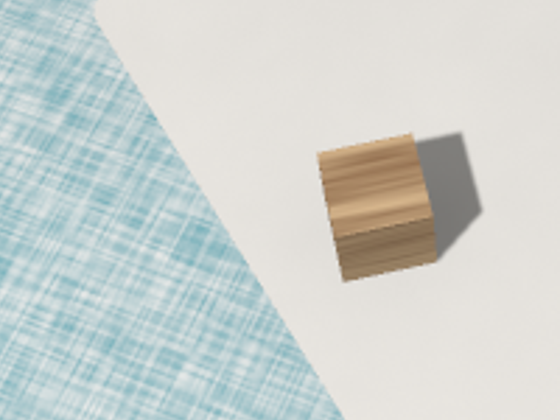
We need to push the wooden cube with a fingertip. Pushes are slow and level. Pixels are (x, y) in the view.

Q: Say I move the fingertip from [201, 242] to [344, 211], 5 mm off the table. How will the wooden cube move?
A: It slides, and turns clockwise by about 30° (seen from above).

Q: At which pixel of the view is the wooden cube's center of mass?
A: [377, 208]
